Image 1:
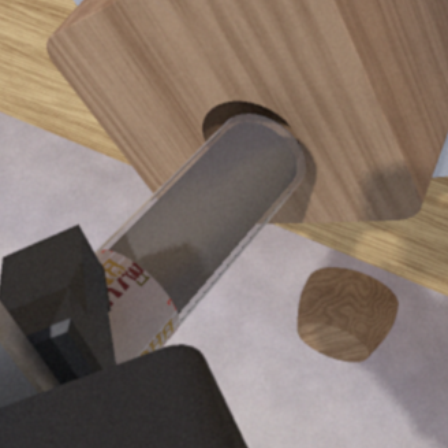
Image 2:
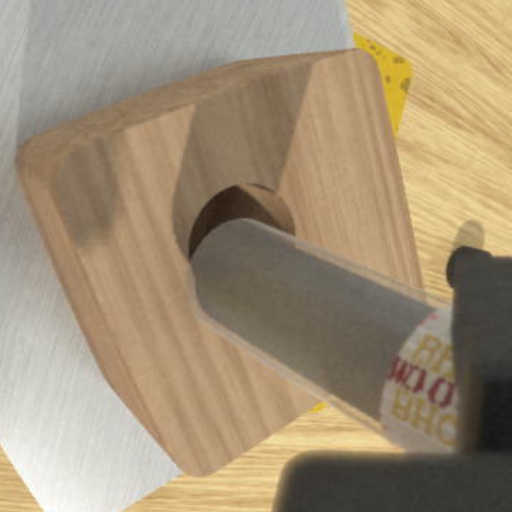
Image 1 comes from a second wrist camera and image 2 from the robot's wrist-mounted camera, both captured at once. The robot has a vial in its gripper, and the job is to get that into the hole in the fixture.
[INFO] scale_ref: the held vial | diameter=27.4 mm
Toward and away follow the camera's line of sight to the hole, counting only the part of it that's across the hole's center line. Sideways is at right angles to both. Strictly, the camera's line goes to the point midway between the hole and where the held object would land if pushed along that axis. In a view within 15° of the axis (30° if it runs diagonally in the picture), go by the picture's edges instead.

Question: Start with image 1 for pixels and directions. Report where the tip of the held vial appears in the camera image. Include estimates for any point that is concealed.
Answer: (261, 153)
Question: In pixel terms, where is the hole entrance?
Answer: (248, 141)
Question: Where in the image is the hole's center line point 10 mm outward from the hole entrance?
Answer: (235, 163)
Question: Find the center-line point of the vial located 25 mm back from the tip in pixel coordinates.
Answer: (212, 206)
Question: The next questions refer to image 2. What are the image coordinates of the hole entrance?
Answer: (244, 244)
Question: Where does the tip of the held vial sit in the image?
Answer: (232, 273)
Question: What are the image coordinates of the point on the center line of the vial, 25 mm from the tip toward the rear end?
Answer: (302, 310)
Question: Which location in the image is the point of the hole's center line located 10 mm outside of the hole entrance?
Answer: (264, 252)
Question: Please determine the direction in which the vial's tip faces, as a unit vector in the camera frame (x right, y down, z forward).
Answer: [-0.74, -0.29, 0.61]
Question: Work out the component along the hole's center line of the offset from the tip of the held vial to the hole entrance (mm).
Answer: 8.7 mm
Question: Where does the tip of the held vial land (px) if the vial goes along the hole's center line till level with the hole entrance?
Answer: (215, 265)
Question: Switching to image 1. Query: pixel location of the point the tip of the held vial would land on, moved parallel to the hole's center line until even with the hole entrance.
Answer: (273, 132)
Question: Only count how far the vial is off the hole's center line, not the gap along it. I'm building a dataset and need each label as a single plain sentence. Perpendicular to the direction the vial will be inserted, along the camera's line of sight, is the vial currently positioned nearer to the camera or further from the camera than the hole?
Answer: It is positioned nearer to the camera.
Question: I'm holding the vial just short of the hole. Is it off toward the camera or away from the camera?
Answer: It's off toward the camera.
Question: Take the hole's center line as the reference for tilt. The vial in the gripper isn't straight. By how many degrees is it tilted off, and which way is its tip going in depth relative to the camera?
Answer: 2°, tip away from the camera
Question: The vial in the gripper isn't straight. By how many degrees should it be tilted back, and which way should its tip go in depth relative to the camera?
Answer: 2°, tip toward the camera
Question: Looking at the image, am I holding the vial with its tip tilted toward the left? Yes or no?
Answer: No
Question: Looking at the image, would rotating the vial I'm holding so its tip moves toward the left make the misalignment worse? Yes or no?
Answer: No
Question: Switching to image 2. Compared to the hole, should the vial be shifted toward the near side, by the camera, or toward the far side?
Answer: Toward the far side, 5.4 mm.
